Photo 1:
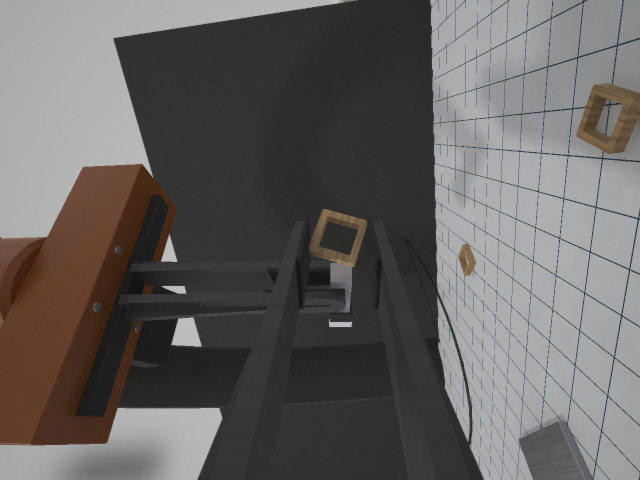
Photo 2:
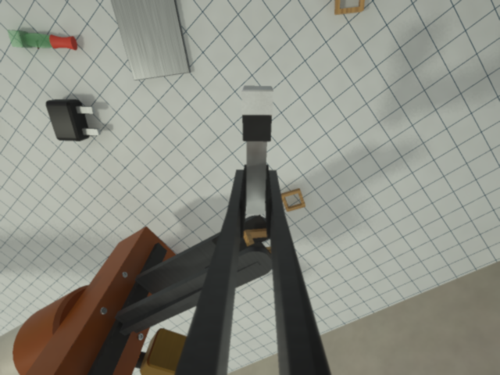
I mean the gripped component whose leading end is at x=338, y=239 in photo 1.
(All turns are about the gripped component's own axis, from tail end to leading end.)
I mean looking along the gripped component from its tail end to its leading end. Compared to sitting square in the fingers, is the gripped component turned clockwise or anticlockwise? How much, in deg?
clockwise, 17.7 degrees
